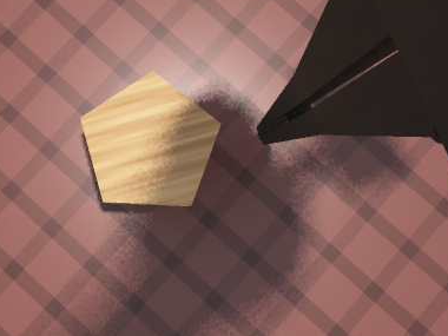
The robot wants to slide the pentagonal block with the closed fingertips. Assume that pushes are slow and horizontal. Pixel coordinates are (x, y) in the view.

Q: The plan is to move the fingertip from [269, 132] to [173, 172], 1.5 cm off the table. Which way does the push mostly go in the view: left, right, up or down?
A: left

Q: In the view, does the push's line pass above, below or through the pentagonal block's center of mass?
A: Below it

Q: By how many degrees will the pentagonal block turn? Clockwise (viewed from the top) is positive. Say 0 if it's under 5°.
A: 22
